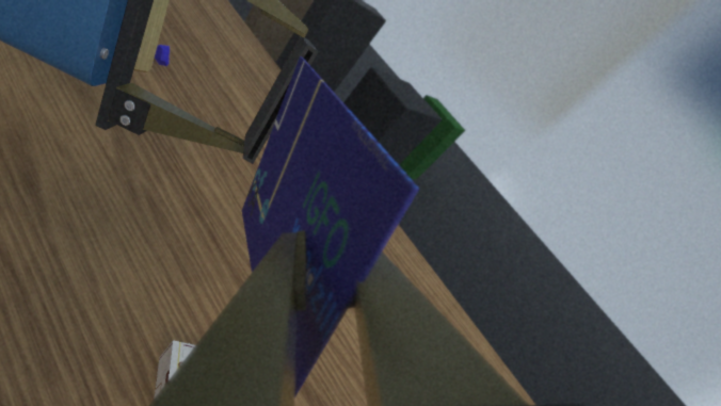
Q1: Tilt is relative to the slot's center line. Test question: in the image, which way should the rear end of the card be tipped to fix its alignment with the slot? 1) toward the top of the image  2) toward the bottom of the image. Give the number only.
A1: 1
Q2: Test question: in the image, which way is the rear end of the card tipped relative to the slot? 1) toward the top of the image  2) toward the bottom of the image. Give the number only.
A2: 2
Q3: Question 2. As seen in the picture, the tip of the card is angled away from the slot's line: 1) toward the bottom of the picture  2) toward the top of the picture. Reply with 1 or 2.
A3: 2
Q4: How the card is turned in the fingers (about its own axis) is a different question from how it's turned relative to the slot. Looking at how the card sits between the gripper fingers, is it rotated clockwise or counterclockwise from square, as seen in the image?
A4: Clockwise
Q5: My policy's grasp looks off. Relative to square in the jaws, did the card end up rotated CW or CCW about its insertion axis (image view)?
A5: CW
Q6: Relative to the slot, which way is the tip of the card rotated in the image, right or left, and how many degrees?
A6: Left, 6 degrees
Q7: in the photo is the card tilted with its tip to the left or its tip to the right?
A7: left
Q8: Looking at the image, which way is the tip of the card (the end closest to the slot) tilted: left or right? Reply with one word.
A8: left
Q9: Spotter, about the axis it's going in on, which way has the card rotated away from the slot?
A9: Counterclockwise
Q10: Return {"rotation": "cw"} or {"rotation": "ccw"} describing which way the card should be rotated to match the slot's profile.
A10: {"rotation": "cw"}
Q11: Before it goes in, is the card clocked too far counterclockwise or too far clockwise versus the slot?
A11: counterclockwise
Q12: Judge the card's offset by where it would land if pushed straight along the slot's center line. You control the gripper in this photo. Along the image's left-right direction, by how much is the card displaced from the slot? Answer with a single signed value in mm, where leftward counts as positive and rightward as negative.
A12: +4.6 mm
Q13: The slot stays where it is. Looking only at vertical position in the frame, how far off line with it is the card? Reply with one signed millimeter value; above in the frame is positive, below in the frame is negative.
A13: +5.4 mm
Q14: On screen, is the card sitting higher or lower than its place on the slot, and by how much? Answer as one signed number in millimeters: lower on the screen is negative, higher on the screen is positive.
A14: +5.4 mm
